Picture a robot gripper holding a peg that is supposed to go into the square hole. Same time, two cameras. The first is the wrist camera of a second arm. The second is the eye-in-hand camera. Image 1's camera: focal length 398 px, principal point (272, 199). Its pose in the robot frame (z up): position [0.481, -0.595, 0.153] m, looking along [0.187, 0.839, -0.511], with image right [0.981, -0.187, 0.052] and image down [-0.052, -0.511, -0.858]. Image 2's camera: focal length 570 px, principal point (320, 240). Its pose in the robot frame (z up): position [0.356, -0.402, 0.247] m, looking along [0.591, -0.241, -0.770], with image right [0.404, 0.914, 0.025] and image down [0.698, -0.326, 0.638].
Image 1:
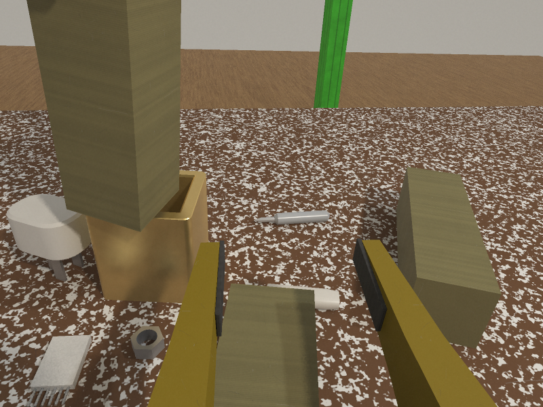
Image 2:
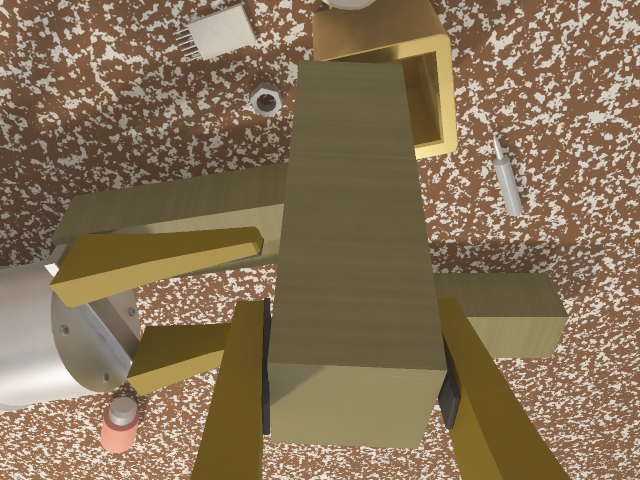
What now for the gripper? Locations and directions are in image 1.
Swing the peg's tail end 3° to the left and 6° away from the viewer, pivoting on its tip. Roll it 15° anticlockwise, as seen from its tail end. Shift the peg 12 mm to the right and 12 mm away from the viewer. Then guide it straight in.
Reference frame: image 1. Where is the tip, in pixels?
(126, 198)
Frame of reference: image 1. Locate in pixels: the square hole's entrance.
(151, 190)
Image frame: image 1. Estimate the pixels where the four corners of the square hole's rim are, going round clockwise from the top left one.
(126, 172), (193, 175), (179, 211), (101, 207)
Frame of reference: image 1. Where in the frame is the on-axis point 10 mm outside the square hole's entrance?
(148, 172)
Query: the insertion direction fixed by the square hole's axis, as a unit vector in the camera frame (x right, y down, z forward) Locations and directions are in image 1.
[-0.05, 0.86, 0.51]
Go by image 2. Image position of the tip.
(347, 106)
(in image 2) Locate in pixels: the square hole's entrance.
(389, 109)
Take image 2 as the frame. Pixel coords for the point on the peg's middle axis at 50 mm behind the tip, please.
(348, 197)
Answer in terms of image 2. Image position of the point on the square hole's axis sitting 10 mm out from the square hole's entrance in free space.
(393, 122)
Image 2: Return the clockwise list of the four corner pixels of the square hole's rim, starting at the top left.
(333, 75), (433, 53), (441, 141), (351, 159)
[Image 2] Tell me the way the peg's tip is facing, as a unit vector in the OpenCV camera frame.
[0.03, -0.72, 0.70]
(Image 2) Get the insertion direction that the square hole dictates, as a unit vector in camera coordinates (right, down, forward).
[-0.02, -0.64, 0.77]
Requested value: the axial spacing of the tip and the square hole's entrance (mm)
4 mm
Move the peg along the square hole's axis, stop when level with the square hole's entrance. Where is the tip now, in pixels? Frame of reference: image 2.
(346, 102)
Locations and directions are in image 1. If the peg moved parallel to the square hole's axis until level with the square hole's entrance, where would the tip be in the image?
(127, 205)
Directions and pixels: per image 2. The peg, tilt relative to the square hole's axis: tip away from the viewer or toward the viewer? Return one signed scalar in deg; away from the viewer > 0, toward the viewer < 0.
-5
